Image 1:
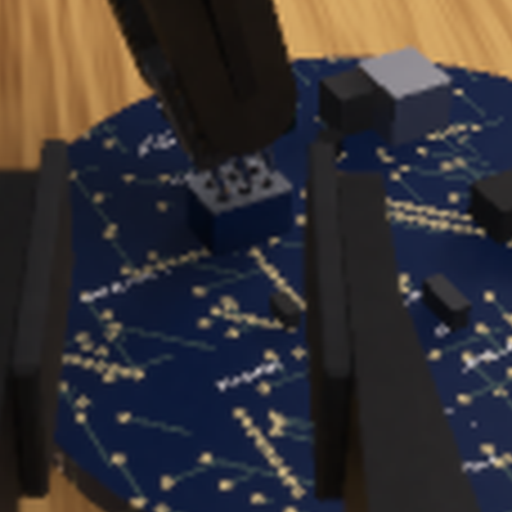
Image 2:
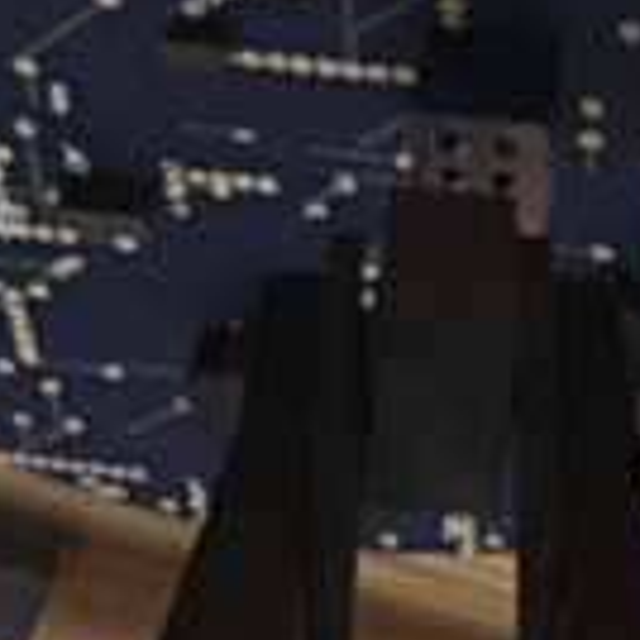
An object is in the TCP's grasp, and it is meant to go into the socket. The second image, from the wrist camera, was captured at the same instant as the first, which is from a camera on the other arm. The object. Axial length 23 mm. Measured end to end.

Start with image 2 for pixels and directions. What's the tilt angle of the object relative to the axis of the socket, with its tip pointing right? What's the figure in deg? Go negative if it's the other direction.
-6
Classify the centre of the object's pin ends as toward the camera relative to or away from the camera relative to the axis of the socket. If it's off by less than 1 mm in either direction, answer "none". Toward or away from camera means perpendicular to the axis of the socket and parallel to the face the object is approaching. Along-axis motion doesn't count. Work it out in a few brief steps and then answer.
Image 2: tip at (444, 204), socket at (476, 179)
Image 1: tip at (245, 177), socket at (238, 183)
Let g be the gap along the axis, d the offset away from image 2's camera, and s the offset to the right in image 2
s ≈ -1.8 mm
In image 2 it looks 1.9 mm out along the axis: 0.8 g + 0.6 d = 1.9
In image 1 it looks 0.9 mm across the axis (right is positive): 0.93 d - 0.37 s = 0.9
Solving: g = 2.2 mm, d = 0.3 mm
Answer: none
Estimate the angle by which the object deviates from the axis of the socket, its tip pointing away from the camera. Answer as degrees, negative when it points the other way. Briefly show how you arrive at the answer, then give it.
If it were straight, the object would be seen about 54° from end-on
It's seen about 34° from end-on
Its rear end leans 54 - 34 = 20° toward the camera, so its tip points away from the camera
Answer: +20
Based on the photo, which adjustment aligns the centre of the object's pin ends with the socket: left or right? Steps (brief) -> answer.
Tip at (444, 204), socket at (476, 179)
Gap along the axis ≈ 2.3 mm
Pushed straight in, it lands at (449, 176)
Its miss has a component of 27.3 px left
Scale that way ≈ 15.42 px/mm
Offset = 27.3 / 15.42 = 1.8 mm
Answer: right
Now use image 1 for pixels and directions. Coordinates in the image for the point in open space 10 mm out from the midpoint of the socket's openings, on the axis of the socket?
(239, 123)
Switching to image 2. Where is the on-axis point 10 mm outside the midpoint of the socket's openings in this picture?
(452, 307)
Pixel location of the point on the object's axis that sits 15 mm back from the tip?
(439, 349)
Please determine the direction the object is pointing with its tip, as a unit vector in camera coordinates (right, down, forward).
[0.01, -0.48, 0.88]
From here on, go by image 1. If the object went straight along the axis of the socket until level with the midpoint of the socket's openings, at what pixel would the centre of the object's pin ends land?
(244, 190)
